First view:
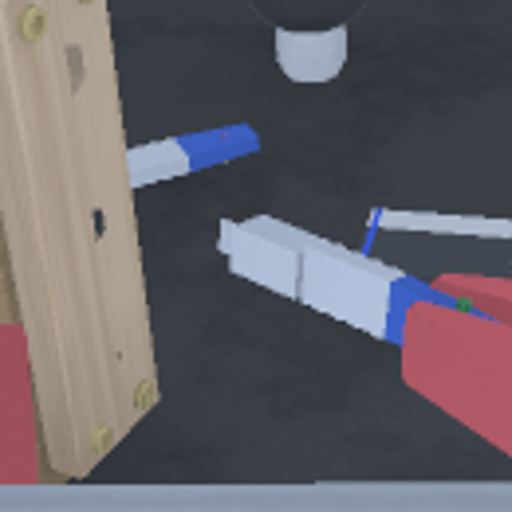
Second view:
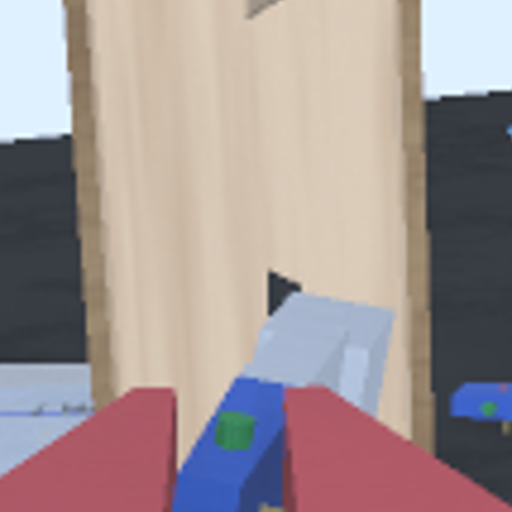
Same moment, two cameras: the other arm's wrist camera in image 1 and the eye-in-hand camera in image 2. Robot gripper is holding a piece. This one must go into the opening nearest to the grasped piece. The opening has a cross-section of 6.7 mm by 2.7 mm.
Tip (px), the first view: [224, 232]
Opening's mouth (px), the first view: [99, 222]
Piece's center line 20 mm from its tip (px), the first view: [321, 274]
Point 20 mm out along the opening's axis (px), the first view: [204, 251]
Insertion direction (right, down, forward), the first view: [-0.88, -0.27, 0.38]
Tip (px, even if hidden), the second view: [345, 338]
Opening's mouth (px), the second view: [285, 308]
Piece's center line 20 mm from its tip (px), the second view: [300, 402]
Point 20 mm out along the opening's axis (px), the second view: [294, 360]
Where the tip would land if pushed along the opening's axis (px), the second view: [329, 284]
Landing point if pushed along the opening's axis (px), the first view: [110, 201]

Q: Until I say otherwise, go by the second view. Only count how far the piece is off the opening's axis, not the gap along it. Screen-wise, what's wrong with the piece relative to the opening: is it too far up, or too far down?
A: It's too far up on the screen.

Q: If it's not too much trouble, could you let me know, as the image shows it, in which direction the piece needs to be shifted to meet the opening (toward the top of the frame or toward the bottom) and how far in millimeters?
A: Toward the bottom of the frame, 2.0 mm

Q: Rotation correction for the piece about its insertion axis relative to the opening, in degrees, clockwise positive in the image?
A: -11.8

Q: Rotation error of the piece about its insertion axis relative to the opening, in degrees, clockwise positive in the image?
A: +11.8

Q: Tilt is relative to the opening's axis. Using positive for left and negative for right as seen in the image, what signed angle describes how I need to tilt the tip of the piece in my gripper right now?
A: 11.6°
